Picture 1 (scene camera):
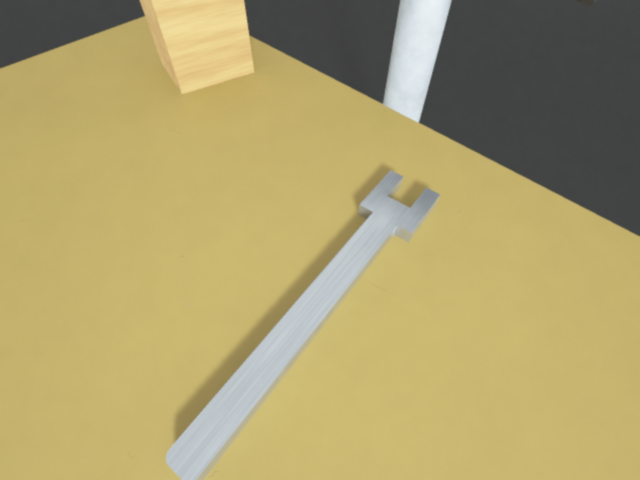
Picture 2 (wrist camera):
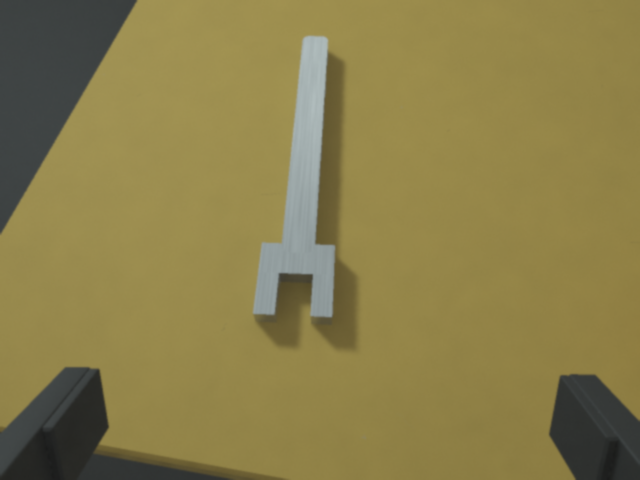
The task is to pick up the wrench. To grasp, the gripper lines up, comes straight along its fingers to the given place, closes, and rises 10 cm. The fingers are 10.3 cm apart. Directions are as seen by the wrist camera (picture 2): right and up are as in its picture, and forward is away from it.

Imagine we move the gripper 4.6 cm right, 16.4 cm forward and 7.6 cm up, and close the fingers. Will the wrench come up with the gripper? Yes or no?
No

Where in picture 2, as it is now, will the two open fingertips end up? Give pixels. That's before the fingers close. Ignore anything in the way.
[312, 169] and [497, 171]
